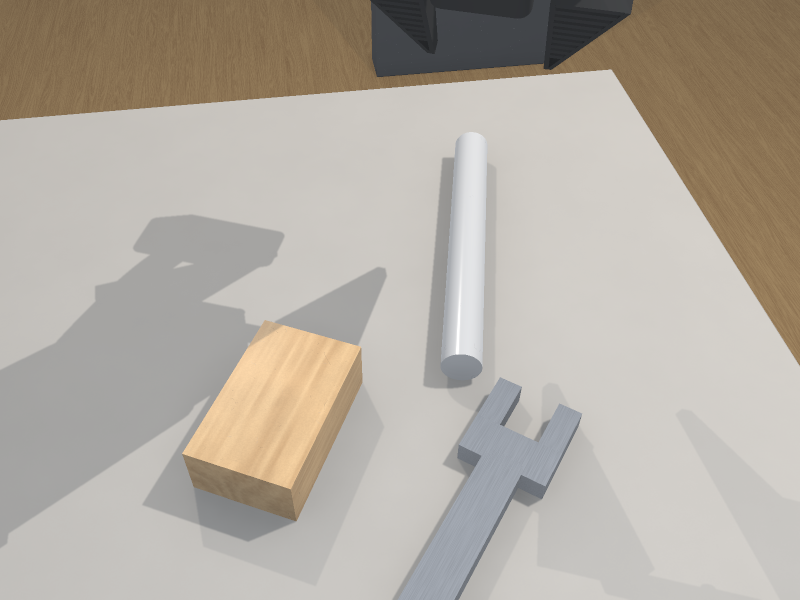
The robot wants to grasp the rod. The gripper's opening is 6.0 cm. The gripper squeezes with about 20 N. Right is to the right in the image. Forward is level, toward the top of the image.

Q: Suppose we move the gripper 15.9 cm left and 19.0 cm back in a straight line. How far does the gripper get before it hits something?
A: All the way
